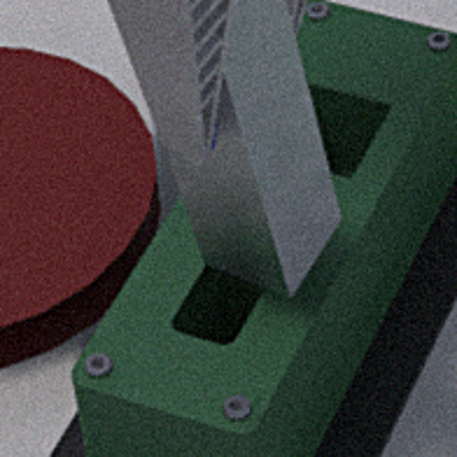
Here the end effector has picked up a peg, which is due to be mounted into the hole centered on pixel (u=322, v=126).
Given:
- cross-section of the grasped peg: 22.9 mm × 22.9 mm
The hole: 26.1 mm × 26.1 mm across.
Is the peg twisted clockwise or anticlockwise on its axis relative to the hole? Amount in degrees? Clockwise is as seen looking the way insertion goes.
8° clockwise

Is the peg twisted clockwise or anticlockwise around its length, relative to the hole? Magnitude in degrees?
8° clockwise

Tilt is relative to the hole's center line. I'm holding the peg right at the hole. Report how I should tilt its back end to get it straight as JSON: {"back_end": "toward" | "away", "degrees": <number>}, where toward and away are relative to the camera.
{"back_end": "away", "degrees": 7}

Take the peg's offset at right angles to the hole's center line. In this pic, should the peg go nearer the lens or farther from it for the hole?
Farther

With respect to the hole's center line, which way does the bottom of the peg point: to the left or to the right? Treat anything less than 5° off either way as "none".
right

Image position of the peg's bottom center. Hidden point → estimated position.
(273, 242)

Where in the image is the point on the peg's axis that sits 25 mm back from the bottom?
(254, 178)

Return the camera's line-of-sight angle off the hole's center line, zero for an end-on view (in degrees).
45

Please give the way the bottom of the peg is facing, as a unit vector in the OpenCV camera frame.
[0.11, 0.66, 0.74]

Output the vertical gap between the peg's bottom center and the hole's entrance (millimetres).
7.2

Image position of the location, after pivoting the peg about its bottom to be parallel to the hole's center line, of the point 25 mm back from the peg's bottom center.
(266, 165)

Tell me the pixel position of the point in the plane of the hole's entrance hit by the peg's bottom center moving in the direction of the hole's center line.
(275, 263)
